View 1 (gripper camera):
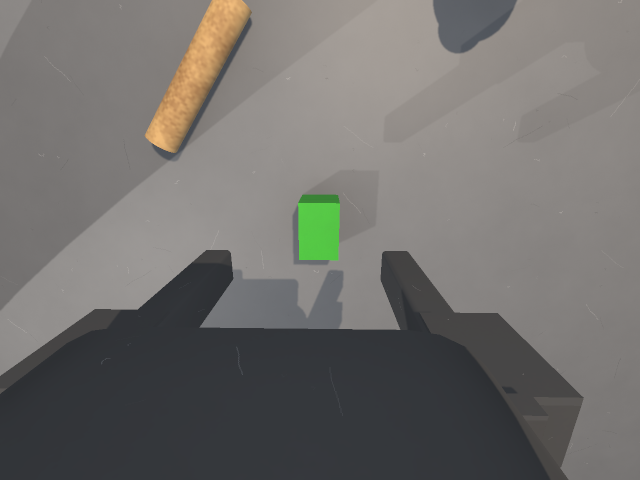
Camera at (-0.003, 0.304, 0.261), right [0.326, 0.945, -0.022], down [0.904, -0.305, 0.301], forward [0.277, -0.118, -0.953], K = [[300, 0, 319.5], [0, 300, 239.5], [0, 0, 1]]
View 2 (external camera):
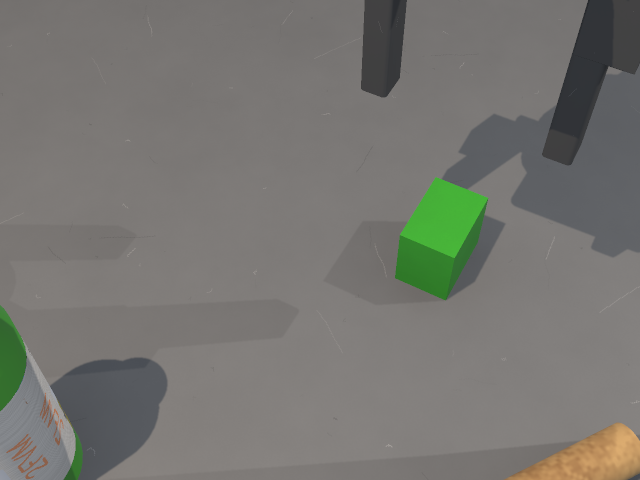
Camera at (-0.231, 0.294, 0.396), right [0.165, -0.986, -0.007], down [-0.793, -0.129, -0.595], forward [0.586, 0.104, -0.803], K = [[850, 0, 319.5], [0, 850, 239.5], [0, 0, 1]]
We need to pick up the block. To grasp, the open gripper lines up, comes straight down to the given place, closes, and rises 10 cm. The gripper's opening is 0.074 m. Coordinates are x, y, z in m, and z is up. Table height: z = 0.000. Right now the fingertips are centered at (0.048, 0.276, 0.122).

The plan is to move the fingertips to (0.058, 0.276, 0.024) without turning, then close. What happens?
It's held firmly, and lifts cleanly.
